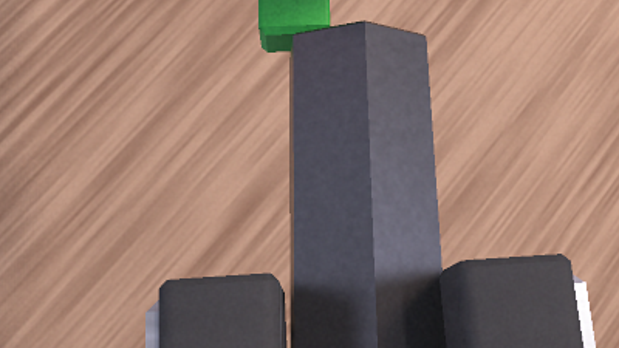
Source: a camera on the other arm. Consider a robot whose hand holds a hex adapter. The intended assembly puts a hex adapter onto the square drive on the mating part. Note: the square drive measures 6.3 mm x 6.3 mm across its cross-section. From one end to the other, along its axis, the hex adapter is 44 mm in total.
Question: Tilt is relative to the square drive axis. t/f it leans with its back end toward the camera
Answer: true
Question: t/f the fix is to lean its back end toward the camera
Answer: false
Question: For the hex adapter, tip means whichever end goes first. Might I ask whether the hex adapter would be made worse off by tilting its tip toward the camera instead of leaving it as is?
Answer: No
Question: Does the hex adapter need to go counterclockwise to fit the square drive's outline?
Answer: Yes
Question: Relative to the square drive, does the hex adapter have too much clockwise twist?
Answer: Yes.
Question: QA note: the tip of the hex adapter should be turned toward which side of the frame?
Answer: Left
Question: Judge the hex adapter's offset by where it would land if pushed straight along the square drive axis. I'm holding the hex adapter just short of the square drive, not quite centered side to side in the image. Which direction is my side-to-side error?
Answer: Rightward.
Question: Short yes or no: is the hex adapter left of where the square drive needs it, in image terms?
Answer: No
